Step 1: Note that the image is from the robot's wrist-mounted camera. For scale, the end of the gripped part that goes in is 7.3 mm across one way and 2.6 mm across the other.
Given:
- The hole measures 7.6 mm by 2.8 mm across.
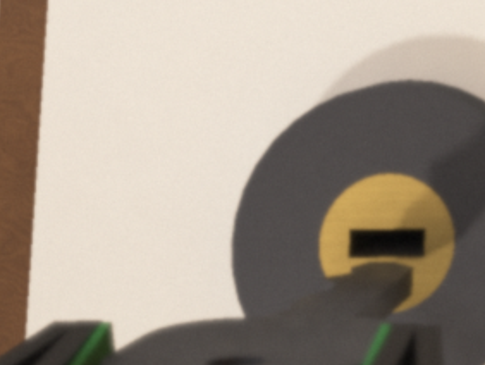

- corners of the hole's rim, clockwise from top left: (349, 228), (425, 228), (424, 257), (348, 258)
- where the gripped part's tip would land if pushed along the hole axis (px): (389, 269)
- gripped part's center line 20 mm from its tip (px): (325, 318)
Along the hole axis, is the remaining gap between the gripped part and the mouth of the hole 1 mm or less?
no
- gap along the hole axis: 3 mm
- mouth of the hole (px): (387, 243)
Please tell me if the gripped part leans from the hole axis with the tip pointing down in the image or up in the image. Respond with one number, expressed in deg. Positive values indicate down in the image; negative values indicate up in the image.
0
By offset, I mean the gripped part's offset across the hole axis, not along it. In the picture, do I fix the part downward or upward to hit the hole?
Fix it upward in the picture.
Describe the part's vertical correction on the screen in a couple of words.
Move it up
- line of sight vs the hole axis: 18°
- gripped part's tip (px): (381, 275)
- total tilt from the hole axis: 3°
